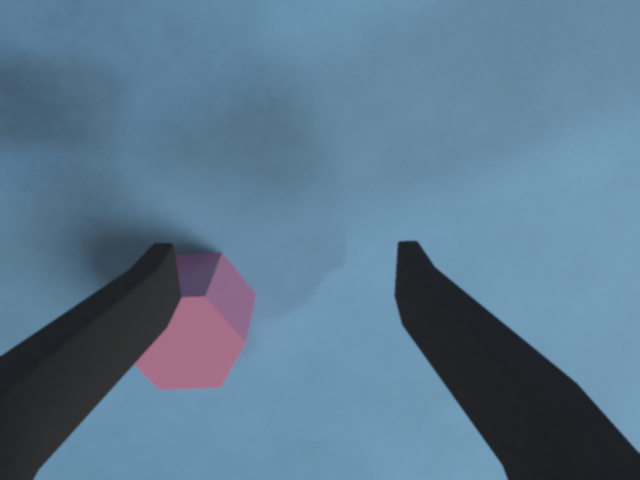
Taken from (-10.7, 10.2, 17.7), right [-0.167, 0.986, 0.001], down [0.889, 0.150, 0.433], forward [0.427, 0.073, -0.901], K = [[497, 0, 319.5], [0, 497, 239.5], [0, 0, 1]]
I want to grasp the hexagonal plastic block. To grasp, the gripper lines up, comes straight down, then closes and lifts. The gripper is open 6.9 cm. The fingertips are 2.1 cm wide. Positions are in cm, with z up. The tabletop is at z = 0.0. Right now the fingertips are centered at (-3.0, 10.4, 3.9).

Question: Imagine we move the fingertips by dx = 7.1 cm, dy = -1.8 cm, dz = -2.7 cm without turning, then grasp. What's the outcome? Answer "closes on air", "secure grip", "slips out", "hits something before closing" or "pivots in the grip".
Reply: closes on air
